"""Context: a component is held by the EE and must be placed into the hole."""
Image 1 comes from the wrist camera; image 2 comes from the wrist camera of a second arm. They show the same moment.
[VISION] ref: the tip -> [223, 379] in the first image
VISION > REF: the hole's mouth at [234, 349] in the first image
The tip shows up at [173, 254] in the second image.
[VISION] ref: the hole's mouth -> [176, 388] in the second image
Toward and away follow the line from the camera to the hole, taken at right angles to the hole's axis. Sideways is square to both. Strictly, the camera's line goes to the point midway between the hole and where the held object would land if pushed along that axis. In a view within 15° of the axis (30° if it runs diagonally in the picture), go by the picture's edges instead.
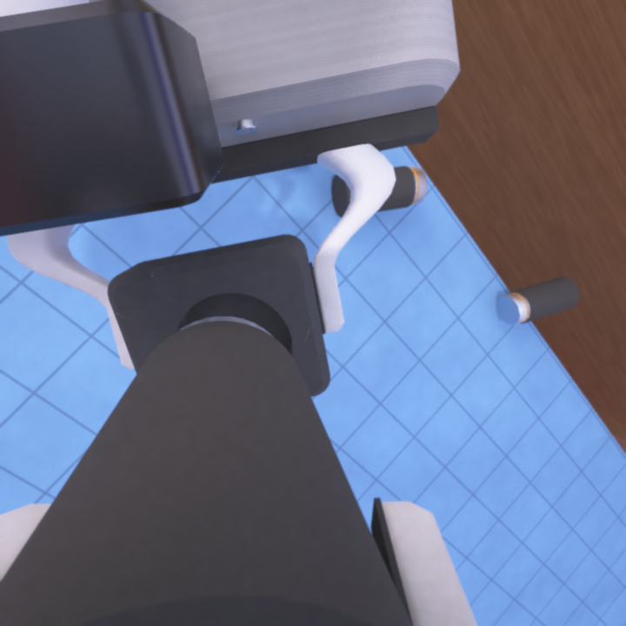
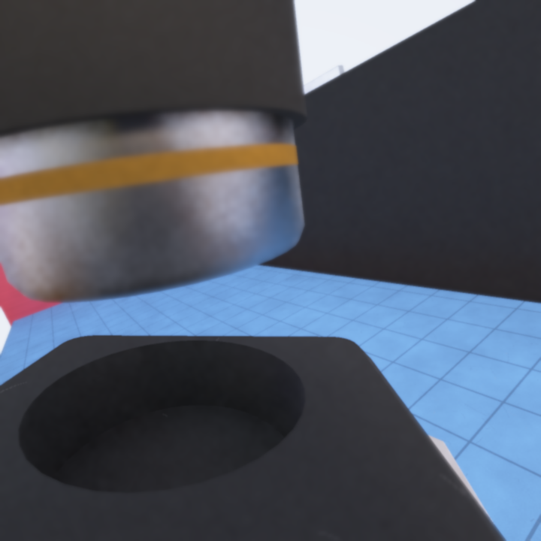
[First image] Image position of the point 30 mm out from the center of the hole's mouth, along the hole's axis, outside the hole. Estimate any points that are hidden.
[210, 417]

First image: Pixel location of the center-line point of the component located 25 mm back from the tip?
[219, 439]

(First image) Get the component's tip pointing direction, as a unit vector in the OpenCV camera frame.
[-0.19, -0.21, 0.96]

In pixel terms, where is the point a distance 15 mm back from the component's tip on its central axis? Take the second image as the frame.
[139, 103]

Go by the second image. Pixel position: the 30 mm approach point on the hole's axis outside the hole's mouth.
[167, 111]

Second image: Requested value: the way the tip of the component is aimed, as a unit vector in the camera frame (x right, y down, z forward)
[0.14, 0.95, 0.26]

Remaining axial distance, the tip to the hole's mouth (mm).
16 mm

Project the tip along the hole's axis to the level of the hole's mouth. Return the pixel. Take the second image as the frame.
[177, 388]

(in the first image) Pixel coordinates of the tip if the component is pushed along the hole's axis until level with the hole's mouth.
[233, 349]

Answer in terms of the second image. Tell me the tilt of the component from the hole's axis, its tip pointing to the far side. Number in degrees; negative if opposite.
3

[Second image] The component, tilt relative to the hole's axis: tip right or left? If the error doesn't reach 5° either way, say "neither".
Right

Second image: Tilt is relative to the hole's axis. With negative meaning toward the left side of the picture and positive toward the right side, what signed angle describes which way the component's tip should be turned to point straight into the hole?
-10°
